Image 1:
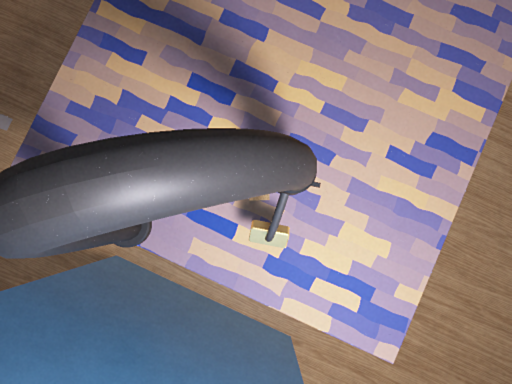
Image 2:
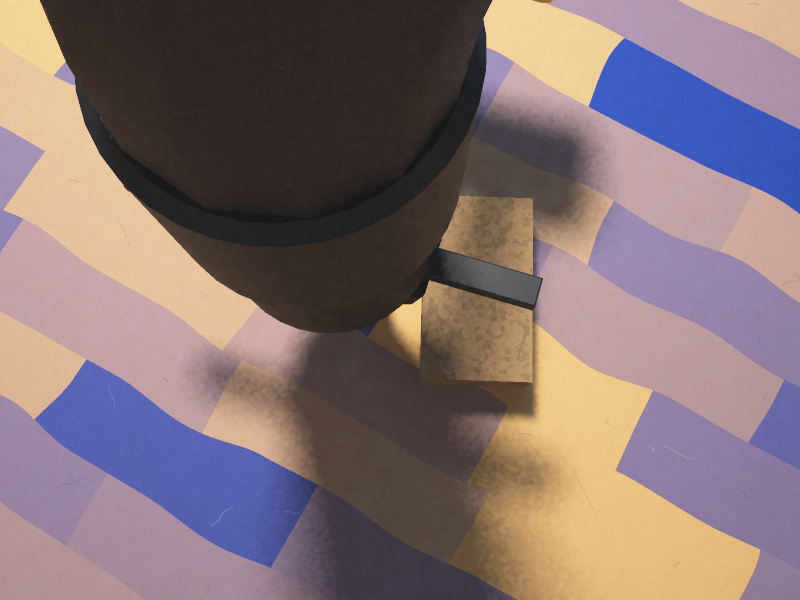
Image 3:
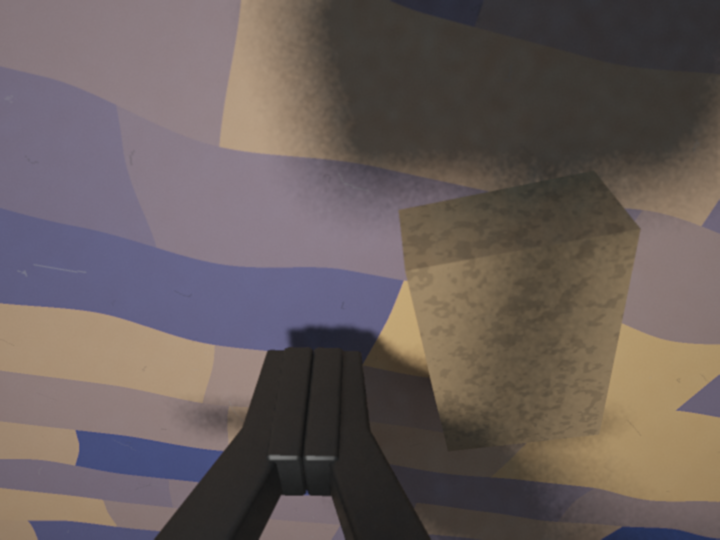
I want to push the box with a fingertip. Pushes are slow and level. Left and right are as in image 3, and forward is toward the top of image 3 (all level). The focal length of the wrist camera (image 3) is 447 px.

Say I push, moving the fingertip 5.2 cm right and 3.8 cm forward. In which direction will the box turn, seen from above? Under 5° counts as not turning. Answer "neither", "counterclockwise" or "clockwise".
clockwise
